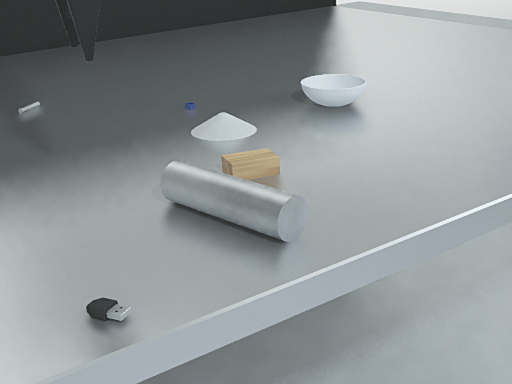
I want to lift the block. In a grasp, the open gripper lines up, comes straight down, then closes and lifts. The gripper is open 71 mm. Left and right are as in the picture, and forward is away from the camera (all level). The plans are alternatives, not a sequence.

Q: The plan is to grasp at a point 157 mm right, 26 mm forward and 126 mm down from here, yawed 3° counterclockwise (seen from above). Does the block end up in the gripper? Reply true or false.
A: false

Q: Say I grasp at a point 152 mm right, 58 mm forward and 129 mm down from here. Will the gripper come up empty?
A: No

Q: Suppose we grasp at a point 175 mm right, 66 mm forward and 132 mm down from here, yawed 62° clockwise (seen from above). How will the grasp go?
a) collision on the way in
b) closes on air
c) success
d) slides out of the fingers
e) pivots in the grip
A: a

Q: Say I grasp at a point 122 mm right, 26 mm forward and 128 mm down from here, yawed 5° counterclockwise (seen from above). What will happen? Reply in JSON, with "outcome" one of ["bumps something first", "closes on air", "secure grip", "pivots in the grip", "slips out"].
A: {"outcome": "closes on air"}

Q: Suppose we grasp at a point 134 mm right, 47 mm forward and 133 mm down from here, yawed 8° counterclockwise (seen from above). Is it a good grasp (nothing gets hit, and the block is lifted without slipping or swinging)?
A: Yes.

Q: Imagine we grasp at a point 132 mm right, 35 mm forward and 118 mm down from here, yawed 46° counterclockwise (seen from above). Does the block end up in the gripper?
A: No.
